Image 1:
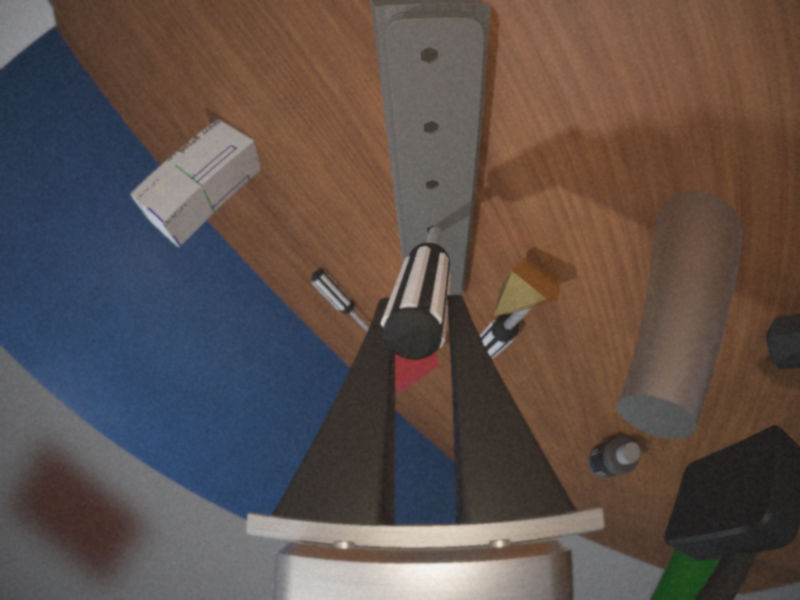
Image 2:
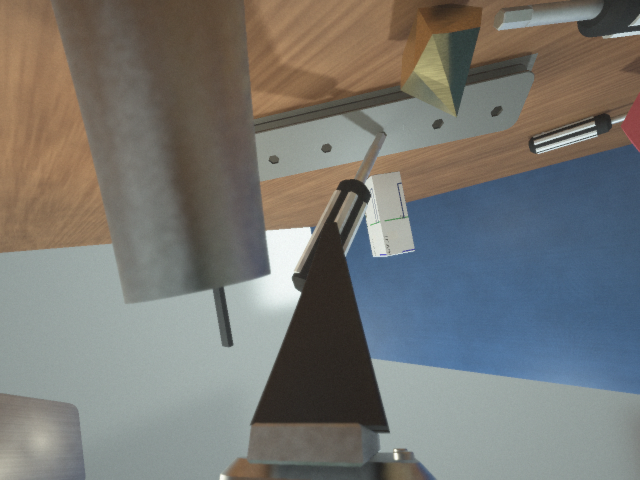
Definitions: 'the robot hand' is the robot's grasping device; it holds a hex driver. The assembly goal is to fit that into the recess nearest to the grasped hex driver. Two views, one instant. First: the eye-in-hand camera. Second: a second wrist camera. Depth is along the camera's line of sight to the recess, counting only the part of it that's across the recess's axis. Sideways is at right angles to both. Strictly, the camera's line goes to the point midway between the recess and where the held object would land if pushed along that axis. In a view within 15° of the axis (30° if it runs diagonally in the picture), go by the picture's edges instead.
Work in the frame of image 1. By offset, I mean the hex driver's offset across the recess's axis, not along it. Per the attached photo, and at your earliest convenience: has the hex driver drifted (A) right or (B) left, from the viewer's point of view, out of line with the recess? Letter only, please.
A
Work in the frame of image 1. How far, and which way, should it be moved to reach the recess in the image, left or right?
1.4 mm left
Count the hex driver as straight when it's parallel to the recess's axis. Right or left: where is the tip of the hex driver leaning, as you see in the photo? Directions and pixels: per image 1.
right
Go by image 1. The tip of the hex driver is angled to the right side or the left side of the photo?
It is angled to the right side.
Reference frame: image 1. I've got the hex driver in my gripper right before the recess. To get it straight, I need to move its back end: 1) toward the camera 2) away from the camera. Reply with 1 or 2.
2
